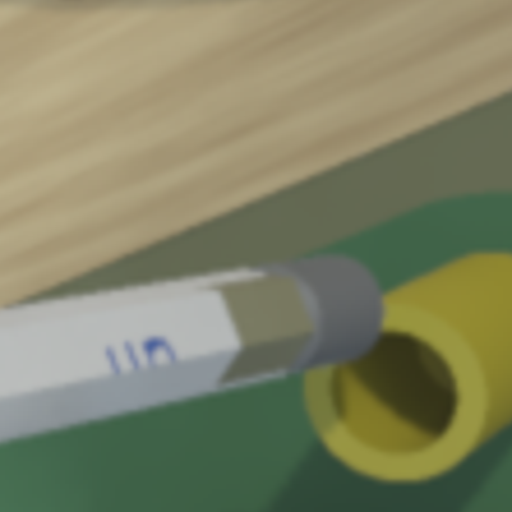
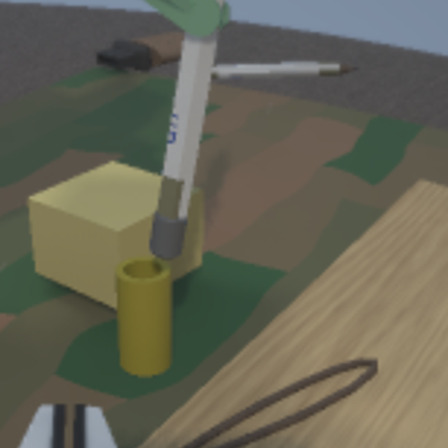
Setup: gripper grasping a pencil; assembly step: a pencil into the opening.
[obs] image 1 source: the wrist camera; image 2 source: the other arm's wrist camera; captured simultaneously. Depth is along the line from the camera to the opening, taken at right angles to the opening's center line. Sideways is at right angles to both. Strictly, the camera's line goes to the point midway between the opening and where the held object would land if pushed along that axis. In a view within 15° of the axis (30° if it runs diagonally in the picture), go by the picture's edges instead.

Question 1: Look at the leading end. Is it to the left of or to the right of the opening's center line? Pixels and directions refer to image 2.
right

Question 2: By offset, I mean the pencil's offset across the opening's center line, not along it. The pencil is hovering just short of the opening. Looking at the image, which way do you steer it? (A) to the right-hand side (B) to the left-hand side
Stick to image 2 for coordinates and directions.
B

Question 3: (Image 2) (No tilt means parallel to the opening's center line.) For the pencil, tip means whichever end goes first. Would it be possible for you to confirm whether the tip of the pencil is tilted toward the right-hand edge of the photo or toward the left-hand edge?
It is tilted toward the left-hand edge.

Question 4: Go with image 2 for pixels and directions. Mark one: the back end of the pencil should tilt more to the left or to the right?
left

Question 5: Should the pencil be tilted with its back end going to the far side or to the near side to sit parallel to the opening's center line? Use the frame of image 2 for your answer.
near side

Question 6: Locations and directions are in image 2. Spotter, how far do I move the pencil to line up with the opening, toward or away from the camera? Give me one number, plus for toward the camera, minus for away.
-7.2 mm

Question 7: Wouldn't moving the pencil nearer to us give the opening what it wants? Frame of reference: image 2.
No
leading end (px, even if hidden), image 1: (339, 307)
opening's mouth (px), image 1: (393, 392)
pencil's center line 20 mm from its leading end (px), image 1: (219, 330)
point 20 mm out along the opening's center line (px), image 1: (318, 437)
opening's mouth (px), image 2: (143, 269)
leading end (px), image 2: (164, 253)
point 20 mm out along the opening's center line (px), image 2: (141, 209)
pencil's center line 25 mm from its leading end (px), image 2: (178, 173)
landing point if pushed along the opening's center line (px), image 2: (165, 280)
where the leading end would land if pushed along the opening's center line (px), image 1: (372, 291)
